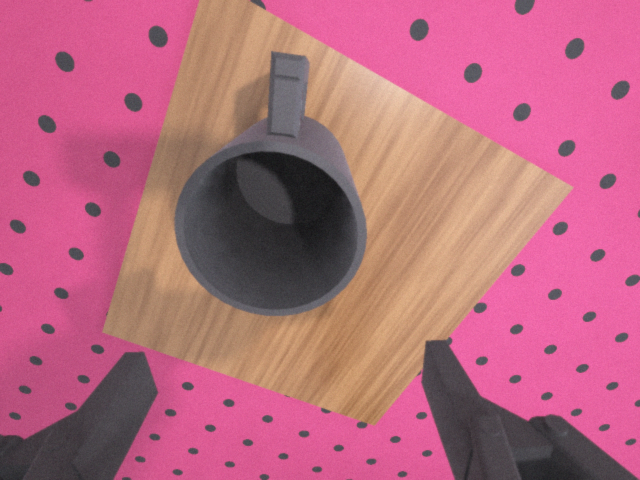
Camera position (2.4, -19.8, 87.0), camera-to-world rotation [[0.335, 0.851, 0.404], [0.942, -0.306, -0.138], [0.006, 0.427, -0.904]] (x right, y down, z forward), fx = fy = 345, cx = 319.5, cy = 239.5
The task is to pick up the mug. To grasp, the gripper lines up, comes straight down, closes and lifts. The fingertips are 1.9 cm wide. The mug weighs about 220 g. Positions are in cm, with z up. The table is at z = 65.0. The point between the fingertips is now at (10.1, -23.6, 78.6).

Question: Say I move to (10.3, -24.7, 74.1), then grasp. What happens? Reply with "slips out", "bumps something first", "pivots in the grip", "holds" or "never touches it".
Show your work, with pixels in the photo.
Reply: Open fingertips: (176, 305) and (373, 297)
Their height above the table: 9.1 cm
Way in: clear.
The fingers overlap it by 0.8 cm from their tips.
They meet a corner or a slope.
That's too steep for friction to hold.
Answer: slips out
